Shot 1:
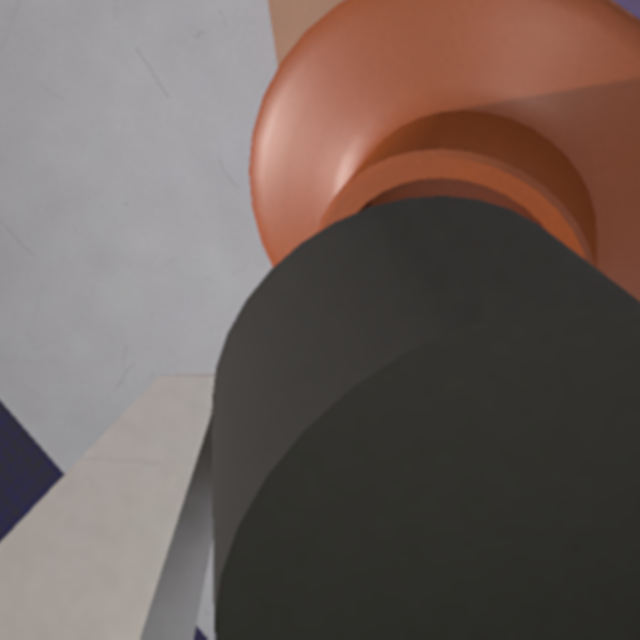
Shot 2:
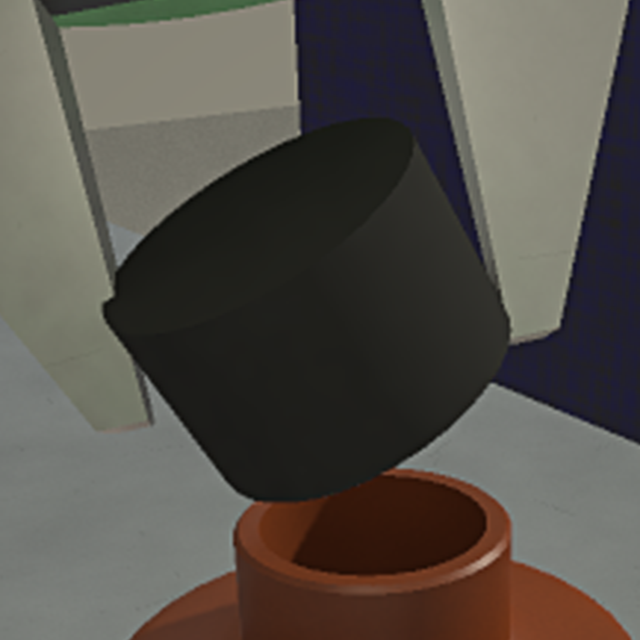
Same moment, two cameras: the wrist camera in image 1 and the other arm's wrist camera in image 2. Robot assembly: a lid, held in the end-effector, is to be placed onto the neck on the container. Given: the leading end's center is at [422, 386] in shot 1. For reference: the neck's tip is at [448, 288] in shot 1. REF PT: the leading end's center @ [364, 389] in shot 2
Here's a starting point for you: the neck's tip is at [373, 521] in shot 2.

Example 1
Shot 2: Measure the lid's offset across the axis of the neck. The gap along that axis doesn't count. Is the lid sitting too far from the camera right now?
Yes
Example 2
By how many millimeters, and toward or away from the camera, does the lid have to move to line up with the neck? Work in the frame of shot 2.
0.8 mm toward the camera.
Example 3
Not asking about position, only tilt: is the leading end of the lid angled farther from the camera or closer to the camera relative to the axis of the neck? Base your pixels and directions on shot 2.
Farther
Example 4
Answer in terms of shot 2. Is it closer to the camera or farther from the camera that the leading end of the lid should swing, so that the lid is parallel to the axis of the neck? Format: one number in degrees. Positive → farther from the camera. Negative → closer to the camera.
-10
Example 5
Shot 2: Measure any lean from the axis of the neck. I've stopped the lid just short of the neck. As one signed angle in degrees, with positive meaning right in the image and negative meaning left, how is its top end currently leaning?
-27°
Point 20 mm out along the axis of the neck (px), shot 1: [408, 401]
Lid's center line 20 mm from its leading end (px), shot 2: [273, 248]
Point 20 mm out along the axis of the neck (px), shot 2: [368, 364]
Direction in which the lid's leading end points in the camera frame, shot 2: [0.42, 0.70, 0.58]
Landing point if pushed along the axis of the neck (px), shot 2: [368, 519]
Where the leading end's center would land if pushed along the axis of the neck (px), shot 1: [453, 295]
